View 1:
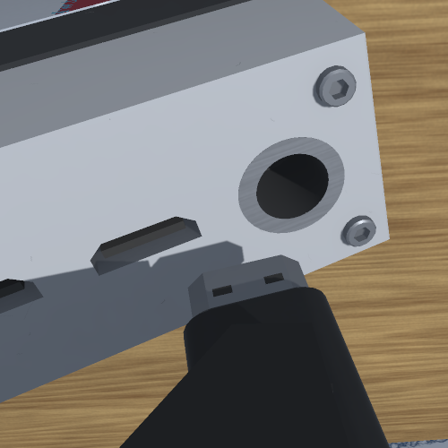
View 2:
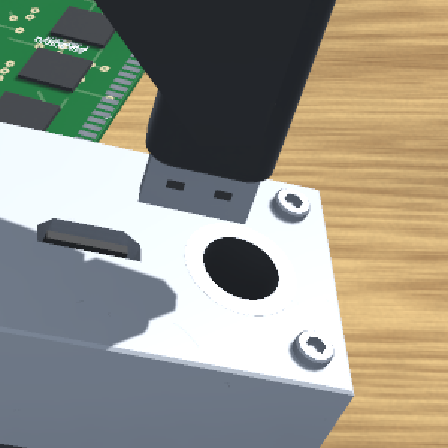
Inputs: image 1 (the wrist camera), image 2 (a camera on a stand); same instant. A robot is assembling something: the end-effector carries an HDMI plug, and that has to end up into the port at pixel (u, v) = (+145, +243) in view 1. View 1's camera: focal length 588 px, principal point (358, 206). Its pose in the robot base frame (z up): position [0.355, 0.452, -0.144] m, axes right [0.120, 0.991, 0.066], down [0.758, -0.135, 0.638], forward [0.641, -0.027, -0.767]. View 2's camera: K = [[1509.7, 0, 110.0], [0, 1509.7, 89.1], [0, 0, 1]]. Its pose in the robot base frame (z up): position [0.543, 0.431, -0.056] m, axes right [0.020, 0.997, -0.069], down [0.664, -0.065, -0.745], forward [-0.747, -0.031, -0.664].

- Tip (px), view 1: (244, 275)
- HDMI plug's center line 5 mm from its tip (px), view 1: (251, 302)
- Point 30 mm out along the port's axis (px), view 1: (194, 424)
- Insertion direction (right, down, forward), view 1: [-0.42, -0.55, 0.72]
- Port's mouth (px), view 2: (89, 238)
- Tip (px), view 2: (192, 202)
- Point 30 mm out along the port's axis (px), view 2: (161, 74)
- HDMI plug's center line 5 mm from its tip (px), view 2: (201, 174)
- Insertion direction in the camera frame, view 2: [-0.30, 0.72, 0.63]
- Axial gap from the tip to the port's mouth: 11.7 mm
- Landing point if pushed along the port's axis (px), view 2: (163, 261)
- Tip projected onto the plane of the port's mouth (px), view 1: (221, 223)
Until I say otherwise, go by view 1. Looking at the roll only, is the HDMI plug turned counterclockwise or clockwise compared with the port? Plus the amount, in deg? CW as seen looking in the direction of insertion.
7° clockwise
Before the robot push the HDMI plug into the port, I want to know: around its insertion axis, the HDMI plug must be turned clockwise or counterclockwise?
Counterclockwise
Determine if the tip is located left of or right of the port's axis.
Right
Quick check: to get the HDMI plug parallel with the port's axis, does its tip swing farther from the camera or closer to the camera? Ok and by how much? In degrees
2° closer
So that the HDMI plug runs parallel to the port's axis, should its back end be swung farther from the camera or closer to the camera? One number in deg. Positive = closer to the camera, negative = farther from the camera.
-2
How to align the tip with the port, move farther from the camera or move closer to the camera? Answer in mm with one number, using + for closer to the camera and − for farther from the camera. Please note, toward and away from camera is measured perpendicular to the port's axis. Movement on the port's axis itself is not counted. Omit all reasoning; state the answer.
1.1
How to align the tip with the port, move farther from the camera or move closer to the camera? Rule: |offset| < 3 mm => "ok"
ok
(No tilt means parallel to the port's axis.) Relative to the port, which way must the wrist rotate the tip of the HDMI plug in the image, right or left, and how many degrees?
Left, 6 degrees
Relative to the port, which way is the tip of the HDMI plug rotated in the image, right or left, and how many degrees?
Right, 6 degrees
